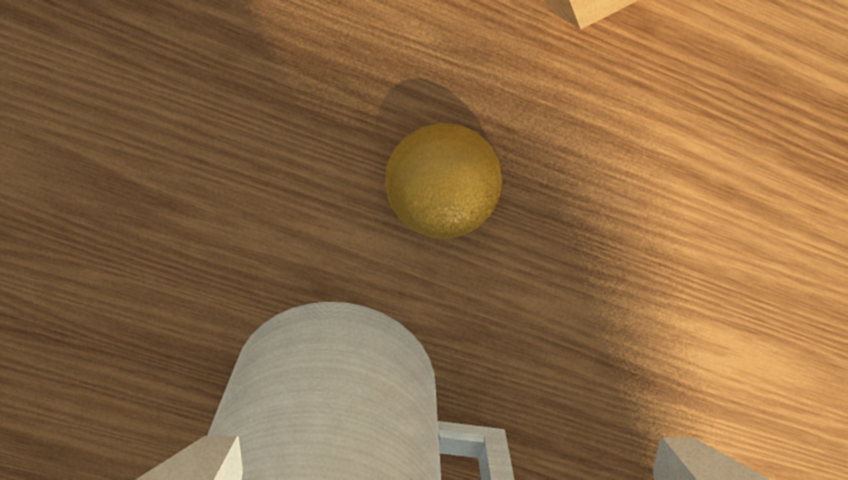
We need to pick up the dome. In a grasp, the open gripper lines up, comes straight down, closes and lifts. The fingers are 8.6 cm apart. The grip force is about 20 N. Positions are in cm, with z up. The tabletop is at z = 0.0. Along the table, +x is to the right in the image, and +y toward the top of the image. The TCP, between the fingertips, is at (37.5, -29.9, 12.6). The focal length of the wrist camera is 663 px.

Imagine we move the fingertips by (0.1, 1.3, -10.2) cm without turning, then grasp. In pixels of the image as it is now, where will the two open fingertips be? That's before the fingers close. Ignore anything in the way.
(308, 205) and (563, 209)

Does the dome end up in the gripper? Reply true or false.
false

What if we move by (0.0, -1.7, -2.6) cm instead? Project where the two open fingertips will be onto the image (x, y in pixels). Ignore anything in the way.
(272, 431) and (611, 433)

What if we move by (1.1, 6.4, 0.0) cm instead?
(264, 152) and (780, 160)

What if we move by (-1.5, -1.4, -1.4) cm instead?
(195, 459) and (563, 460)

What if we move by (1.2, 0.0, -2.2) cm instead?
(311, 384) and (672, 386)

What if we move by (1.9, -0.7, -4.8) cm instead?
(354, 347) and (664, 349)
